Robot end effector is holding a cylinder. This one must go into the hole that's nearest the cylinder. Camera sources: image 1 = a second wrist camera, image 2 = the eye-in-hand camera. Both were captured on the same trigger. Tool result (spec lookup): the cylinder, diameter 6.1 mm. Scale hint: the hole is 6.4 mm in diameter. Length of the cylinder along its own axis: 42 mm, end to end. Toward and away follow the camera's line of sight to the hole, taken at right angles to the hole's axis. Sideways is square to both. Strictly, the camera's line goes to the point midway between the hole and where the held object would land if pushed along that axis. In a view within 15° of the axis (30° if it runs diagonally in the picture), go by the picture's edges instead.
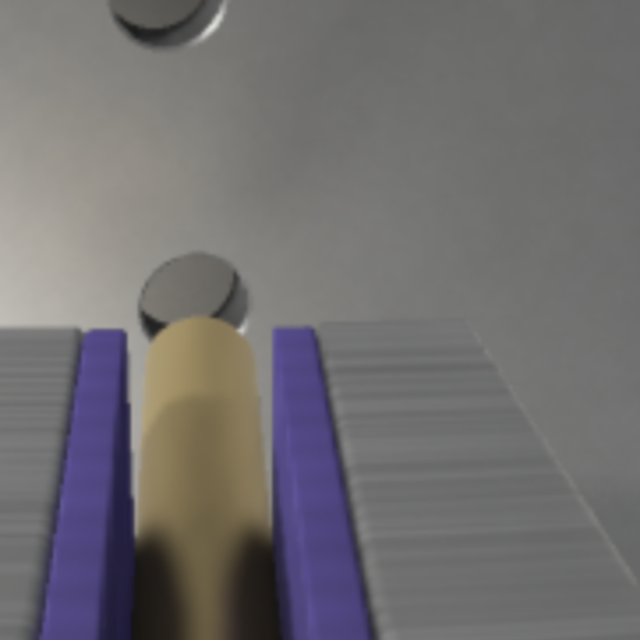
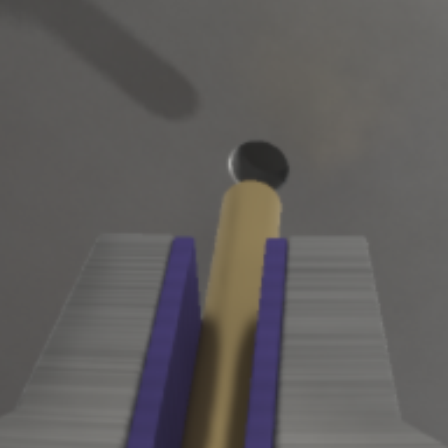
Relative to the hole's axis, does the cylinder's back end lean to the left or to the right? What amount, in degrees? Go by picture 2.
right, 9°
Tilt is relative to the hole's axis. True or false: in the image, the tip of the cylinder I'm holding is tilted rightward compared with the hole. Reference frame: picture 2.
False
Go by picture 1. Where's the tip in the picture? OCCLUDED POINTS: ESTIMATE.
(200,368)
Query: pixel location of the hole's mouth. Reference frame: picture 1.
(195,307)
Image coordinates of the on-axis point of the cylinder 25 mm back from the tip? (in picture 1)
(205,602)
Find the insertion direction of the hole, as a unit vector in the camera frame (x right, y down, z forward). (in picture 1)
[-0.21, -0.25, 0.95]
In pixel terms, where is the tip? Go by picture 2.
(251,206)
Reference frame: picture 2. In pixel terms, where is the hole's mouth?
(258,167)
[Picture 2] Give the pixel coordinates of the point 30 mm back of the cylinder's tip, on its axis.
(226,396)
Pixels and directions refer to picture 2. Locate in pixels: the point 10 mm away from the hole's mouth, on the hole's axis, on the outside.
(237,213)
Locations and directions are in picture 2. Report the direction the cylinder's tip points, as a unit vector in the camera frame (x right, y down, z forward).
[0.00, -0.43, 0.90]
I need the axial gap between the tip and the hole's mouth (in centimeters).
0.8 cm
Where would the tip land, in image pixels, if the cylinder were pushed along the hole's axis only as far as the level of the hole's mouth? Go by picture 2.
(269,167)
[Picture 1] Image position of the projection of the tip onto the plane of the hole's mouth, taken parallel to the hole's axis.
(176,310)
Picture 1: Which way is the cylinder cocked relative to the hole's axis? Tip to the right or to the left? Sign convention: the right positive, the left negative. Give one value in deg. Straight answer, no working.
8
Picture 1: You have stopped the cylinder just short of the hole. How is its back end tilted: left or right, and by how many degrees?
Left, 8°
